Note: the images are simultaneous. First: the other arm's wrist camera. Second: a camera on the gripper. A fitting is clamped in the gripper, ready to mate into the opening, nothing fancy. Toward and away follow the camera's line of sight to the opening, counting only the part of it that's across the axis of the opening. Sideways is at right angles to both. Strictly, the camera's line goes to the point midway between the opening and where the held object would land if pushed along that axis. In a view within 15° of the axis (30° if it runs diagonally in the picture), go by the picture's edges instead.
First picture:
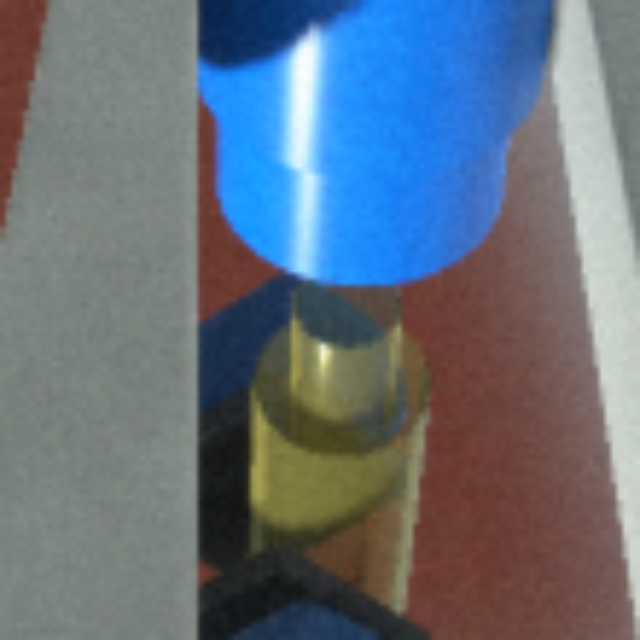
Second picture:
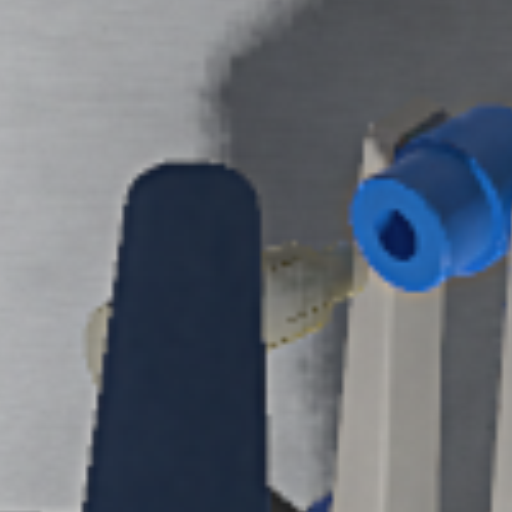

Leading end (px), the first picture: (348, 304)
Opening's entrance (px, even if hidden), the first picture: (360, 188)
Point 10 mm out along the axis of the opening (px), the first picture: (352, 308)
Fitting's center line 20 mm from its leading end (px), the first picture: (335, 474)
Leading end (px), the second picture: (349, 267)
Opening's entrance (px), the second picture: (395, 234)
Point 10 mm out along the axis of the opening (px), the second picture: (343, 266)
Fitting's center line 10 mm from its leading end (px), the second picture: (294, 288)
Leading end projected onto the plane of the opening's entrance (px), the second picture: (397, 238)
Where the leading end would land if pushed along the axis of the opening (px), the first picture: (355, 194)
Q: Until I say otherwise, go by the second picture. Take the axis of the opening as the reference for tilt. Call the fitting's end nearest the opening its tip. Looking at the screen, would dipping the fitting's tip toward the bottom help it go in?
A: No
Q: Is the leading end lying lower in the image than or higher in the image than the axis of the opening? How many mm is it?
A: 0.5 mm lower
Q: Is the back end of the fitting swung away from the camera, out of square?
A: No
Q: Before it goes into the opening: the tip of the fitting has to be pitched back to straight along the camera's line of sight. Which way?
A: Toward the lens
